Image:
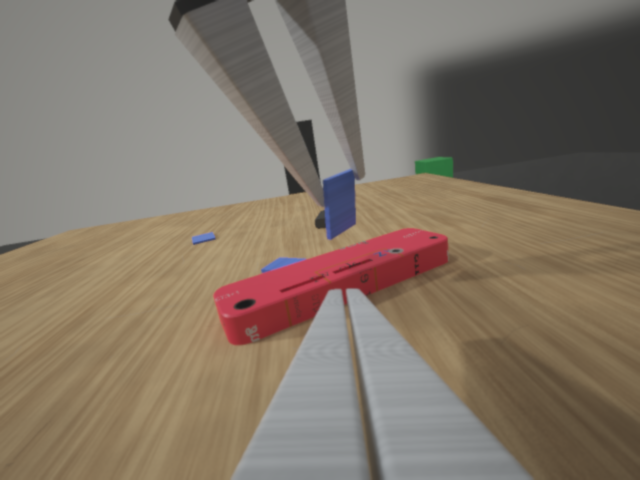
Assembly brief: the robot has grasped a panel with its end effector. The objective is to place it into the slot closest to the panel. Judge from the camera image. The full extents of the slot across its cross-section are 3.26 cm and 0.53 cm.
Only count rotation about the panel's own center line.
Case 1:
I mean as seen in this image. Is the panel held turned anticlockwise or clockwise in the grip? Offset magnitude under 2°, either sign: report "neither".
anticlockwise
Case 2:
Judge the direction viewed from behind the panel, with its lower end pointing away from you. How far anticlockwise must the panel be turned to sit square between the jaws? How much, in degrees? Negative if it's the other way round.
-16.2
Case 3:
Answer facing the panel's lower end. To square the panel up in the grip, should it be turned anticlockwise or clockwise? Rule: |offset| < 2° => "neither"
anticlockwise
